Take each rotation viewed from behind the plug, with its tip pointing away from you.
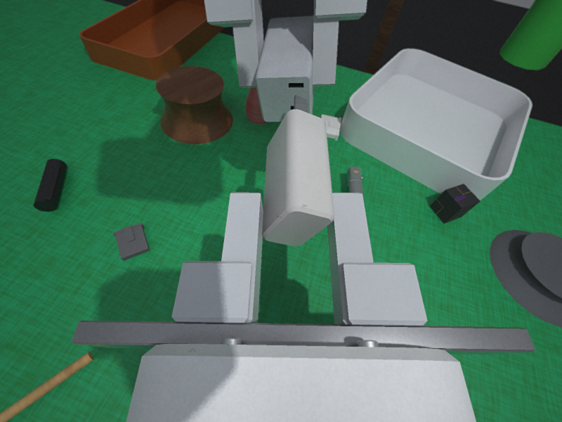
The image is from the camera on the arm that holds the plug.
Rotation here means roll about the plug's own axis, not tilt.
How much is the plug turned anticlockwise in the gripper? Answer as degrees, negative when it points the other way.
-25
